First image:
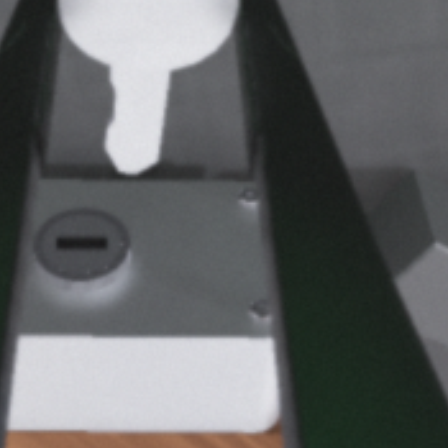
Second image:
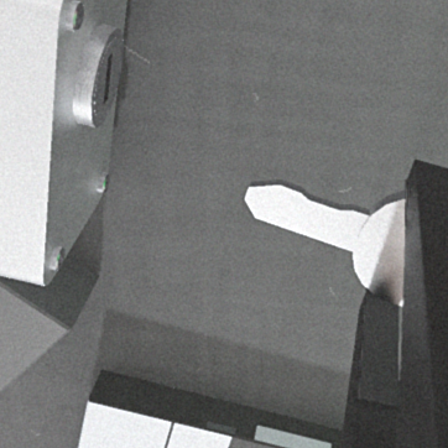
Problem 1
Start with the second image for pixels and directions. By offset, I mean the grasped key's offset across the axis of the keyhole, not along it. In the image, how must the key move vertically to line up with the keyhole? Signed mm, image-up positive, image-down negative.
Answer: +13.0 mm
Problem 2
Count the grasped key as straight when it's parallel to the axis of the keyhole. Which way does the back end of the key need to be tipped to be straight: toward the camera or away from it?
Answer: The back end needs to be tipped toward the camera.
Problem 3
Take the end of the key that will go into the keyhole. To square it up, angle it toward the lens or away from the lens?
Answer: Away from the lens
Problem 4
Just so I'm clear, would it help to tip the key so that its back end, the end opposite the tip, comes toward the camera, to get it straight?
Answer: Yes
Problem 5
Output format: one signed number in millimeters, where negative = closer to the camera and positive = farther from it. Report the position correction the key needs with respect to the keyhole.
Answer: 4.2
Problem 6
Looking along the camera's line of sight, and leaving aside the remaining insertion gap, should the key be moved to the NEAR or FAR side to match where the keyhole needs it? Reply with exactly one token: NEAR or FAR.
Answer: FAR
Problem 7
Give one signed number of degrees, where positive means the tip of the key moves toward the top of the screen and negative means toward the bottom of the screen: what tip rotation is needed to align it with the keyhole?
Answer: -5
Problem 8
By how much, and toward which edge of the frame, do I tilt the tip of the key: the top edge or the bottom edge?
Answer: 5° toward the bottom edge
